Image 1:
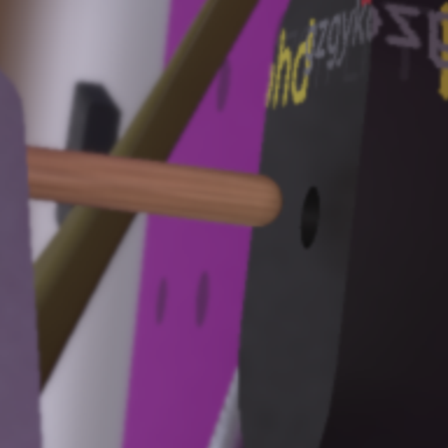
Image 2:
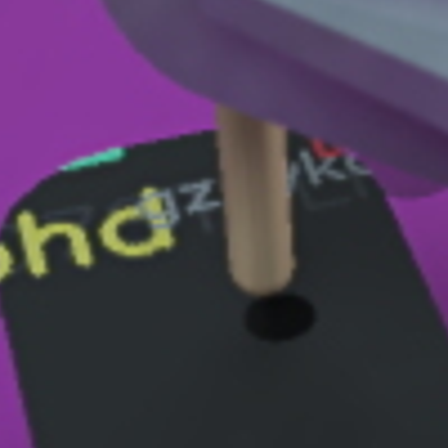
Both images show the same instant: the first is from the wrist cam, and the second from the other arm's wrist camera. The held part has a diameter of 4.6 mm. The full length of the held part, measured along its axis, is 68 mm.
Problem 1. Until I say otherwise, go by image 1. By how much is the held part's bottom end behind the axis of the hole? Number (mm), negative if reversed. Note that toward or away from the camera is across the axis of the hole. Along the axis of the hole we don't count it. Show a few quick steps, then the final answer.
Image 1: tip at (281, 203), hole at (309, 217)
Image 2: tip at (263, 287), hole at (279, 316)
Let g be the gap along the axis, d the offset away from image 1's camera, and s the offset downward in image 1
s ≈ -0.9 mm
In image 1 it looks 2.6 mm out along the axis: 0.96 g + 0.28 d = 2.6
In image 2 it looks -1.0 mm across the axis (right is positive): -0.99 d + 0.16 s = -1.0
Solving: g = 2.5 mm, d = 0.9 mm
Answer: +0.9

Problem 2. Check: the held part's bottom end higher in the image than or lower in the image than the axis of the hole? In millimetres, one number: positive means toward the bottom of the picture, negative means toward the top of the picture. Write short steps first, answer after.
Tip at (281, 203), hole at (309, 217)
Gap along the axis ≈ 2.4 mm
Pushed straight in, it lands at (308, 207)
Its miss has a component of 10.0 px toward the top of the picture
Scale that way ≈ 11.54 px/mm
Offset = 10.0 / 11.54 = 0.9 mm
Answer: -0.9

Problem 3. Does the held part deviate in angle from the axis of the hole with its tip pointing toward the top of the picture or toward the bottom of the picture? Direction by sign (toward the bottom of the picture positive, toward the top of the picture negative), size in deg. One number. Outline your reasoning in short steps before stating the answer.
Tip at (281, 203)
10 mm back along its center line: (169, 189)
If it were straight, that would be at (169, 188)
The difference has a component of 1.2 px toward the bottom of the picture
At about 11.6 px/mm, that's 1.2 / 11.6 = 0.1 mm
Its tail end leans asin(0.1 / 10) = 1° that way, so its tip points toward the top of the picture
Answer: -1

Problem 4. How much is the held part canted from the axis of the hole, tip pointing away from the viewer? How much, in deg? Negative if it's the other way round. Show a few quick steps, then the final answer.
If it were straight, the held part would be seen about 75° from end-on
It's seen about 74° from end-on
Its tail end leans 75 - 74 = 1° toward the viewer, so its tip points away from the viewer
Answer: +1
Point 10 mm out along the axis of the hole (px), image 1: (197, 202)
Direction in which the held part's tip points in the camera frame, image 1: [0.99, 0.13, 0.10]
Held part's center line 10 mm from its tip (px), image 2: (254, 181)
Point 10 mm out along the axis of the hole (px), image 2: (268, 213)
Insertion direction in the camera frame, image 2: [0.04, 0.68, 0.73]
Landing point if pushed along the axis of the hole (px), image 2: (266, 311)

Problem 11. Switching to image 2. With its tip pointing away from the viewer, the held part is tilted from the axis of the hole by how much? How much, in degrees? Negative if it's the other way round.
0
